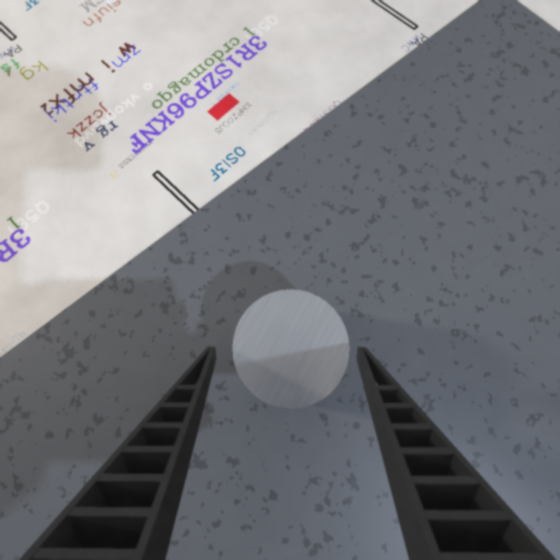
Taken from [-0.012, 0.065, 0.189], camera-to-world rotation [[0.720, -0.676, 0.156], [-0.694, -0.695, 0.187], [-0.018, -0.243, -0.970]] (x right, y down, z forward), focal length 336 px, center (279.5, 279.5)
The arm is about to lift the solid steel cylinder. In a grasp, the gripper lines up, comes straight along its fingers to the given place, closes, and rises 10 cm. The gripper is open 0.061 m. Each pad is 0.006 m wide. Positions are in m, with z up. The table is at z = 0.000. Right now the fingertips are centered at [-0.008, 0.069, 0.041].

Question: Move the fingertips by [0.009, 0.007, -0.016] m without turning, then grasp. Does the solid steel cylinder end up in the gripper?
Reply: Yes

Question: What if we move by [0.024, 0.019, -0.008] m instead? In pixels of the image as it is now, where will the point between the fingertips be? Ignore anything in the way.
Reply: [295, 288]

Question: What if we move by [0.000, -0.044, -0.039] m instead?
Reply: [344, 416]

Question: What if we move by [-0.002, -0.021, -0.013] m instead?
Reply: [315, 389]
